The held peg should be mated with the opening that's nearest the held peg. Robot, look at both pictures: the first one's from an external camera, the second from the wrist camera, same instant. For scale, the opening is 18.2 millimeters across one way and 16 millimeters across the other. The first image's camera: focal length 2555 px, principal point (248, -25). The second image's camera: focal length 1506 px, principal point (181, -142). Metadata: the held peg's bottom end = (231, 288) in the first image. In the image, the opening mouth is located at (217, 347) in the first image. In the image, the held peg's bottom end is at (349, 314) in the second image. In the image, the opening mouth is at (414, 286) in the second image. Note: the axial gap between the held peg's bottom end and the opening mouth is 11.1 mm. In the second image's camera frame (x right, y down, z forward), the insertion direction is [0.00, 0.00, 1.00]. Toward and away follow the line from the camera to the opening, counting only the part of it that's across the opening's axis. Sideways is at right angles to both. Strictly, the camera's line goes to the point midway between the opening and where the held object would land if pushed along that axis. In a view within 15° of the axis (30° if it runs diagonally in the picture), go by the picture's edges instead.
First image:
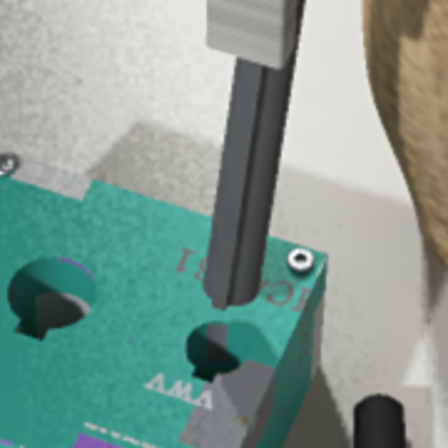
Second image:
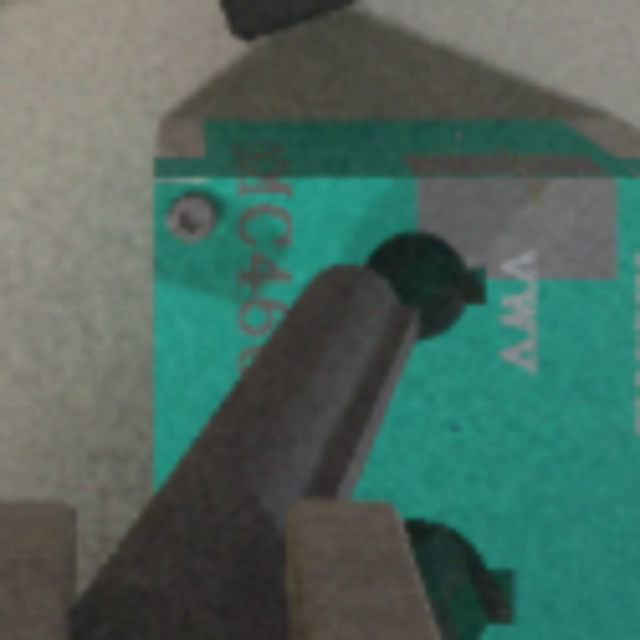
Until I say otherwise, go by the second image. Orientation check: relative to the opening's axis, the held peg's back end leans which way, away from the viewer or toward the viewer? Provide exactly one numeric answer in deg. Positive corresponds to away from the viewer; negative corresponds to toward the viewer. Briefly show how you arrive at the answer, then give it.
Leading end at (349, 314)
50 mm back along its center line: (269, 453)
If it were straight, that would be at (404, 462)
The difference has a component of 56.2 px toward the viewer
At about 9.66 px/mm, that's 56.2 / 9.66 = 5.8 mm
Its back end leans asin(5.8 / 50) = 7° that way, so its leading end points away from the viewer
Final answer: -7
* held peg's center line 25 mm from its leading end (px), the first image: (243, 207)
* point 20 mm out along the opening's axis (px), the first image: (218, 299)
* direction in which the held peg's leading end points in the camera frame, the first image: [-0.12, 0.84, 0.53]
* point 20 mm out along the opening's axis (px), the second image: (438, 330)
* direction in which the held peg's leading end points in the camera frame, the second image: [0.27, 0.00, 0.96]
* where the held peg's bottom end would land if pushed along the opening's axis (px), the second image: (341, 291)
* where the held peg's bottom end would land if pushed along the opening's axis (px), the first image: (230, 314)
